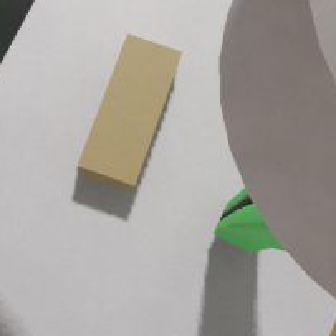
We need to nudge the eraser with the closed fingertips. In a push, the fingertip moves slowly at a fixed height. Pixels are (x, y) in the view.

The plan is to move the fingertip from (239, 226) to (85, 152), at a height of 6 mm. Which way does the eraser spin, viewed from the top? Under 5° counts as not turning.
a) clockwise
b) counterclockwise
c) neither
a
